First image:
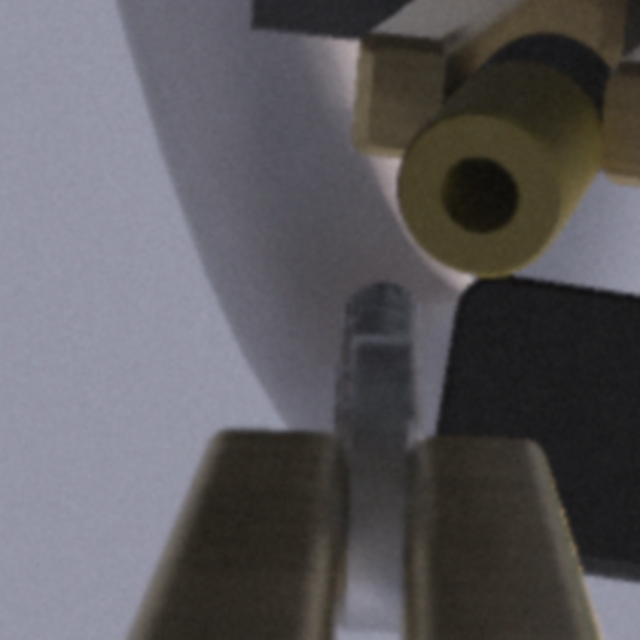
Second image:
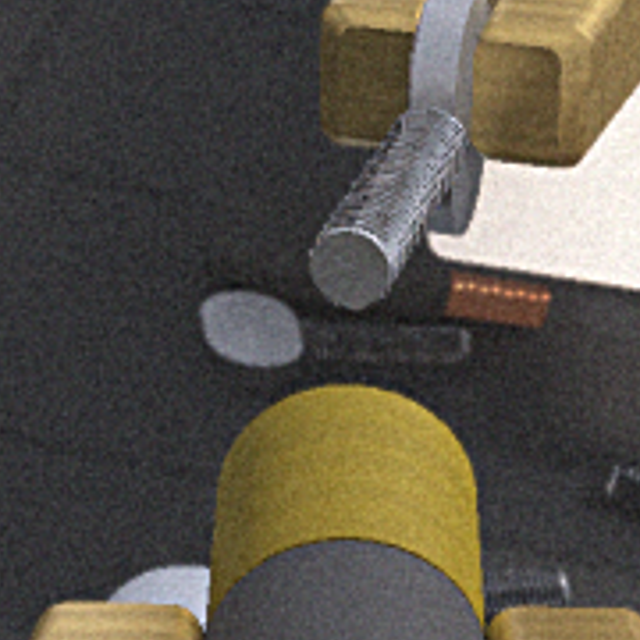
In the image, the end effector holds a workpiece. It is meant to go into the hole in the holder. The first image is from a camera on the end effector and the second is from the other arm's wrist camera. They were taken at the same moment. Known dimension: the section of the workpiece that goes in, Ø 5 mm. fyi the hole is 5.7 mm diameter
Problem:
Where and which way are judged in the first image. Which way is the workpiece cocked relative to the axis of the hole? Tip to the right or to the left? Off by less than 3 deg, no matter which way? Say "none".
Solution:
left
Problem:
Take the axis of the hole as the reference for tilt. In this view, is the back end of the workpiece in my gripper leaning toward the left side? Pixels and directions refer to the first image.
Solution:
No
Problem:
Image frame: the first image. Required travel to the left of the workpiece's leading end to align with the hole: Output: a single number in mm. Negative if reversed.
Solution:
0
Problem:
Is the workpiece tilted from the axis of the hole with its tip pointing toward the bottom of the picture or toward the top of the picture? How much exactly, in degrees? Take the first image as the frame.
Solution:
up, 1 deg
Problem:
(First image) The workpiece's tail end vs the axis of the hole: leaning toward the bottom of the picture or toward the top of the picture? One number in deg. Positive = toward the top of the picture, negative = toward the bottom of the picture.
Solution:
-1
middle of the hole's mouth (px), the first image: (479, 195)
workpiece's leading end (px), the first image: (382, 318)
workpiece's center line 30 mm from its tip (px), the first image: (373, 523)
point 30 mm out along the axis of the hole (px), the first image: (369, 335)
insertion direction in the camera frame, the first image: [0.16, -0.34, 0.93]
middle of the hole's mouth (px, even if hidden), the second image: (347, 497)
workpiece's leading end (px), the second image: (350, 269)
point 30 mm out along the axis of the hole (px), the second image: (350, 246)
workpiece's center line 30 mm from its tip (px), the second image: (464, 87)
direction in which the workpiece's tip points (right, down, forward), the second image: [-0.15, 0.45, -0.88]
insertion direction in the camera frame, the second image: [0.09, 0.47, -0.88]
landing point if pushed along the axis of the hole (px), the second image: (347, 496)
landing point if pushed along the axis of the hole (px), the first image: (479, 195)
